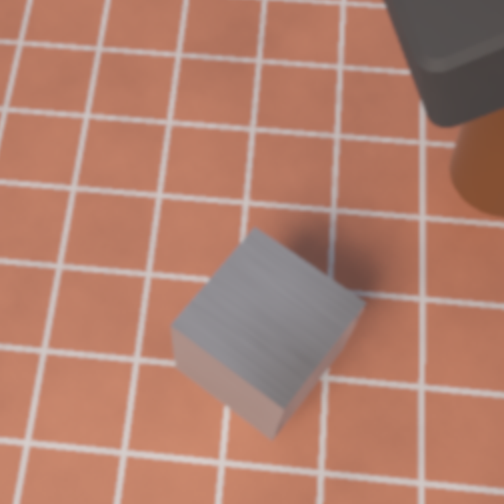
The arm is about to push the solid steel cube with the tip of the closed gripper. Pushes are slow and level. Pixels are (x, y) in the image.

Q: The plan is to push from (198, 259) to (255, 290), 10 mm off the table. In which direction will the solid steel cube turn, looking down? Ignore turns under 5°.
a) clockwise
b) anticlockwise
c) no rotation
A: a
